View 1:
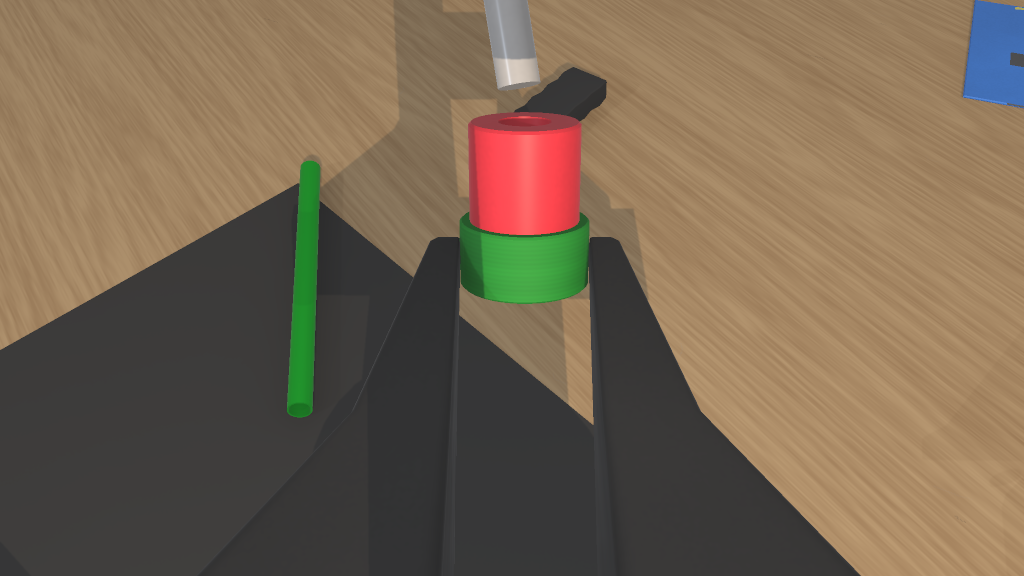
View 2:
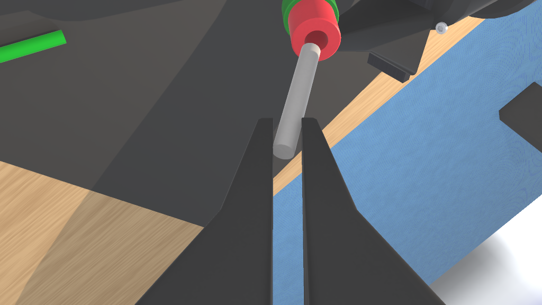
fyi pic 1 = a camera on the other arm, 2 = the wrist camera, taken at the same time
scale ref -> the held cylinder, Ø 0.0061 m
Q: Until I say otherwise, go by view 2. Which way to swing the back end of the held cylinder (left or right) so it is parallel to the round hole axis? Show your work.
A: Tip at [310, 50]
30 mm back along its center line: [292, 119]
If it were straight, that would be at [323, 109]
The difference has a component of 33.0 px left
At about 3.66 px/mm, that's 33.0 / 3.66 = 9.0 mm
Its back end leans asin(9.0 / 30) = 17° that way, so its tip points right
Answer: Right
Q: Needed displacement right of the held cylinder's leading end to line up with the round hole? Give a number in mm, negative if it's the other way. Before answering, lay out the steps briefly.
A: Tip at [310, 50], round hole at [316, 41]
Gap along the axis ≈ 4.6 mm
Pushed straight in, it lands at [309, 43]
Its miss has a component of 7.3 px left
Scale that way ≈ 3.14 px/mm
Offset = 7.3 / 3.14 = 2.3 mm
Answer: 2.3
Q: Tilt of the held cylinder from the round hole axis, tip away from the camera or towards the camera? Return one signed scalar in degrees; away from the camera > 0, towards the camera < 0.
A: -4
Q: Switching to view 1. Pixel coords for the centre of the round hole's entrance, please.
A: [524, 121]
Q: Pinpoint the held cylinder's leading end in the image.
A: [519, 86]
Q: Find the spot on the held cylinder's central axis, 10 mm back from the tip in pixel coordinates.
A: [507, 14]
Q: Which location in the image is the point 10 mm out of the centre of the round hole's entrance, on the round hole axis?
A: [525, 48]
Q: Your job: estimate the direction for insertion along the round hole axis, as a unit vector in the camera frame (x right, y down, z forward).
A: [0.00, 0.94, 0.34]
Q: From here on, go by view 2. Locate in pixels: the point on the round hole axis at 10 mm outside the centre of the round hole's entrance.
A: [320, 58]
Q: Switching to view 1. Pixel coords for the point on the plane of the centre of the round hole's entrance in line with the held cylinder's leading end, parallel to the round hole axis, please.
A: [519, 118]
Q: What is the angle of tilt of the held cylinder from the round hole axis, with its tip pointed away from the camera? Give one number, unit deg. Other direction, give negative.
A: -15
